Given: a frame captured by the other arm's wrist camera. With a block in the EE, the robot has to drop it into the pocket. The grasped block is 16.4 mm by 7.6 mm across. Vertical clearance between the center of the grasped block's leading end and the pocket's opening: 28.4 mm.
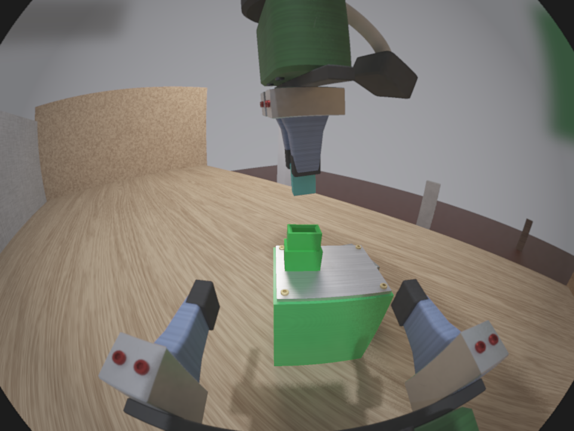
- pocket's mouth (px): (304, 228)
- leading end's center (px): (303, 193)
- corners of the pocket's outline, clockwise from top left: (291, 225), (315, 225), (317, 231), (292, 231)
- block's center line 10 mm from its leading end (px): (303, 180)
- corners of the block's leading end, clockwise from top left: (292, 192), (312, 190), (314, 193), (294, 196)
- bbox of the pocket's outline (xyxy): [291, 225, 317, 231]
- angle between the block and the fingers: 0°
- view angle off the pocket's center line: 65°
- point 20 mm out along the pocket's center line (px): (306, 204)
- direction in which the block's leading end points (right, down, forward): [0.07, 0.85, 0.52]
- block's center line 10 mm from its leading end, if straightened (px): (304, 180)
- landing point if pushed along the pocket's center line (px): (301, 227)

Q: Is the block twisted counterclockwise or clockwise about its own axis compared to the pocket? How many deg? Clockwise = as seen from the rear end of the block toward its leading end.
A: counterclockwise, 6°

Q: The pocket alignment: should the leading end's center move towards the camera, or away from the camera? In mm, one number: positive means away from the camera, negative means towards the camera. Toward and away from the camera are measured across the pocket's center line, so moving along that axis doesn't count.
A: -1.0

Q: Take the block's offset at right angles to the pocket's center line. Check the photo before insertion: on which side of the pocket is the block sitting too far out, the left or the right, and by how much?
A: The left, 2.5 mm

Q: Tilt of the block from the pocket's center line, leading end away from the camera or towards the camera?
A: away

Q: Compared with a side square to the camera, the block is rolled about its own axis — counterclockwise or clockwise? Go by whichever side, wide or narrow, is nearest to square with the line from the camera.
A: counterclockwise

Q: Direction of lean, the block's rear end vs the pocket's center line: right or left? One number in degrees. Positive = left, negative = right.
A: 5

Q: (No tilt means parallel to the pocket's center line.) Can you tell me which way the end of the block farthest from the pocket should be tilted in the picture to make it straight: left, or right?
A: Right
